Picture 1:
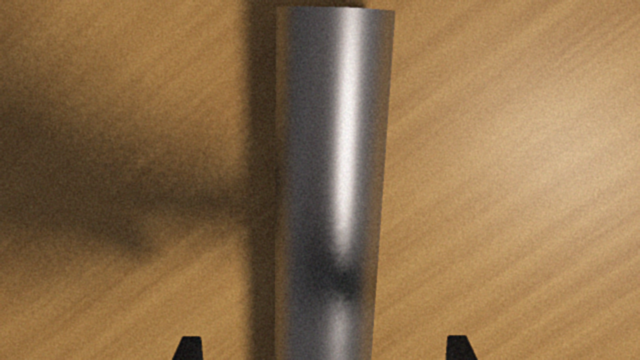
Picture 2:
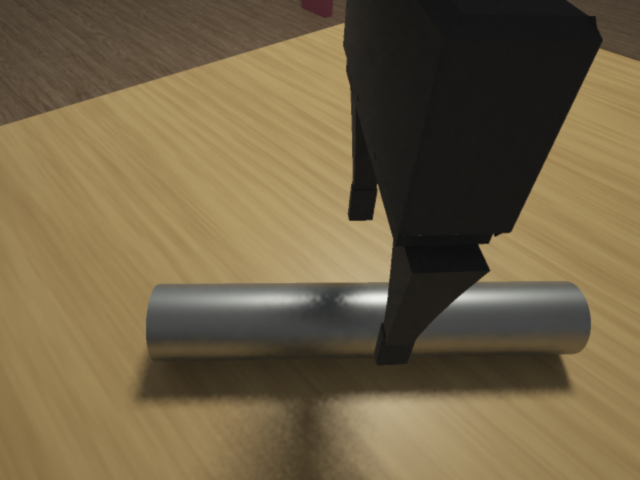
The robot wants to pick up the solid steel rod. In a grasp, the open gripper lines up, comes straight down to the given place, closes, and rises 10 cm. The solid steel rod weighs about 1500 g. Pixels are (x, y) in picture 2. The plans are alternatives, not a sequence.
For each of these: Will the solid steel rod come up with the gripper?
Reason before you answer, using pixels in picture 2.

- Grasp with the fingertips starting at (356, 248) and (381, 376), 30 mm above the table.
Way in: clear.
The fingers overlap it by 6 mm from their tips.
They meet a corner or a slope.
That's too steep for friction to hold.
Answer: No

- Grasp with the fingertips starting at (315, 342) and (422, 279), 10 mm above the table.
Way in: a finger hits the solid steel rod at (309, 304).
Answer: No
